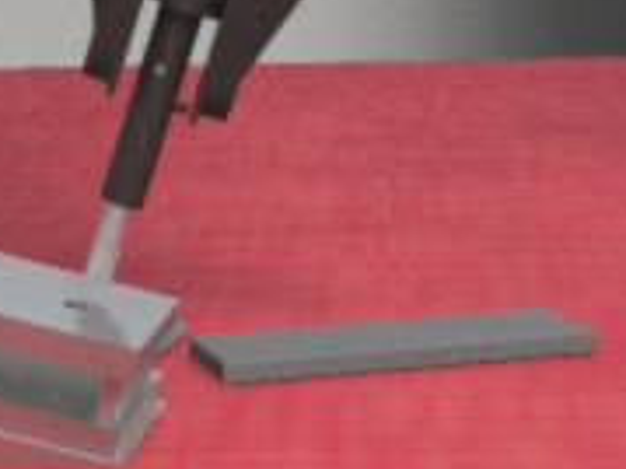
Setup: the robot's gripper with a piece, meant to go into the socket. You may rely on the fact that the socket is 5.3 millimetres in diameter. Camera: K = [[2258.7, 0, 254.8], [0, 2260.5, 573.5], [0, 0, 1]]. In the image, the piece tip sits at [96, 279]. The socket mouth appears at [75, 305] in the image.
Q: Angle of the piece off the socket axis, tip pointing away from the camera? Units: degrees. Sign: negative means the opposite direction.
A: -1
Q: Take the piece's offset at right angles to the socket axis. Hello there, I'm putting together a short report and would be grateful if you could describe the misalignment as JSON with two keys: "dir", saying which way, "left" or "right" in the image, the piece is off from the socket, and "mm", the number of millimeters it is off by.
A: {"dir": "right", "mm": 2.6}
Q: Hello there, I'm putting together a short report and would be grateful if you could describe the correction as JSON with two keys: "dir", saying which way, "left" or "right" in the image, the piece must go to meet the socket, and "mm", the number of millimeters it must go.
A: {"dir": "left", "mm": 2.6}
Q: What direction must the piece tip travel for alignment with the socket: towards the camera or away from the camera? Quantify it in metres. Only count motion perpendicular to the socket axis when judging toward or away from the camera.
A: Unclear from this view: probably between 0.0100 m towards and 0.0010 m away. A closer look or another angle would help.
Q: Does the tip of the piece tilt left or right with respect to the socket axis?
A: left
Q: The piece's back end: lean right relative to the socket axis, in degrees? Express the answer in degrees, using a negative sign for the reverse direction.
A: 6
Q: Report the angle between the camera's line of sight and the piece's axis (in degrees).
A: 78
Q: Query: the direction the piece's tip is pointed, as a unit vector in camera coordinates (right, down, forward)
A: [-0.32, 0.90, 0.31]
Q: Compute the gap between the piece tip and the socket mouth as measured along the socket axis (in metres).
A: 0.0038
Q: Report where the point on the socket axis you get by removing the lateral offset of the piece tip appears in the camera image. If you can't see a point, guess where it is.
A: [80, 283]
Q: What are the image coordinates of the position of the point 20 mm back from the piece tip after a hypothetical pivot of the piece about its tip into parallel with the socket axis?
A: [121, 164]
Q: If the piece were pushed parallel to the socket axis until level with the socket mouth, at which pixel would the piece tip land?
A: [92, 300]
